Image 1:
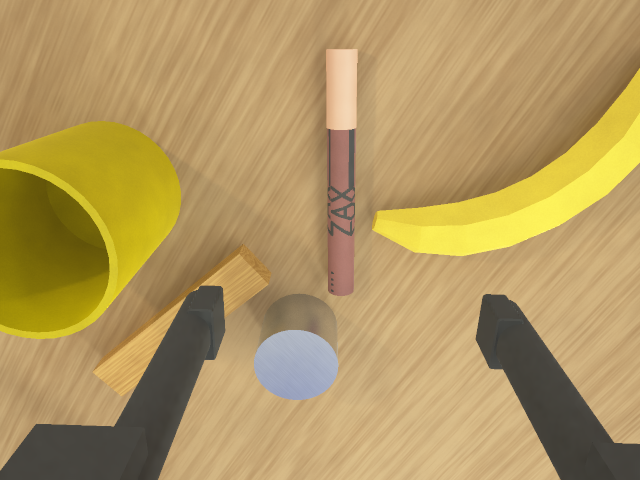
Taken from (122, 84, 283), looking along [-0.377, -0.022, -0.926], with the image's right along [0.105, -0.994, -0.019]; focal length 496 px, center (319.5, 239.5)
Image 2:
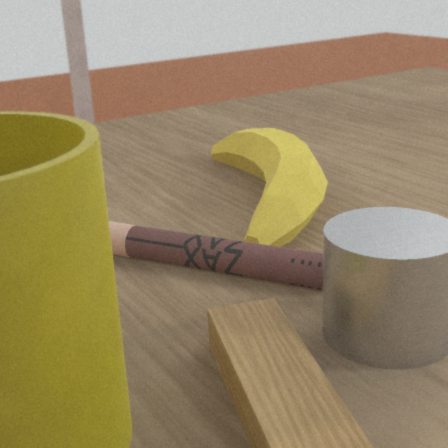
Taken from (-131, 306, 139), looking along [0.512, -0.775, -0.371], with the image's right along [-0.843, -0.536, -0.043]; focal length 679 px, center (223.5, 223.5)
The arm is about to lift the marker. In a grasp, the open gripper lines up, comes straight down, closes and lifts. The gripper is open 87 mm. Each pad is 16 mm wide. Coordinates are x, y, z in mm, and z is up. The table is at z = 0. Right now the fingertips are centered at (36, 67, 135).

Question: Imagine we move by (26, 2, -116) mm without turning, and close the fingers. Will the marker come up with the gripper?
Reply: No.
